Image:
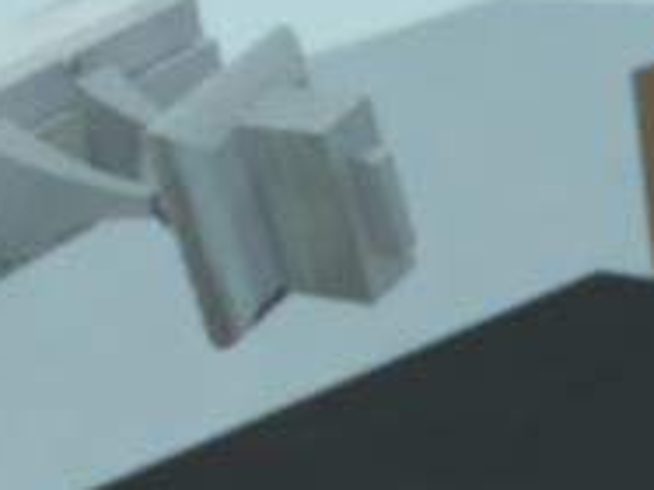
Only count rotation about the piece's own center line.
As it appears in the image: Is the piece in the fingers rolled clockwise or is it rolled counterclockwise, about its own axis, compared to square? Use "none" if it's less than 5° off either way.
Counterclockwise
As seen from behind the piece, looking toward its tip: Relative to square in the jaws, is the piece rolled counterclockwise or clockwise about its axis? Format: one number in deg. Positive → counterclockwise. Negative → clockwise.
-9
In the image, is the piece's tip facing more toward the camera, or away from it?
Toward
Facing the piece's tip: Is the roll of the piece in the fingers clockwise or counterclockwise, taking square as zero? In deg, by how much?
Counterclockwise, 9°
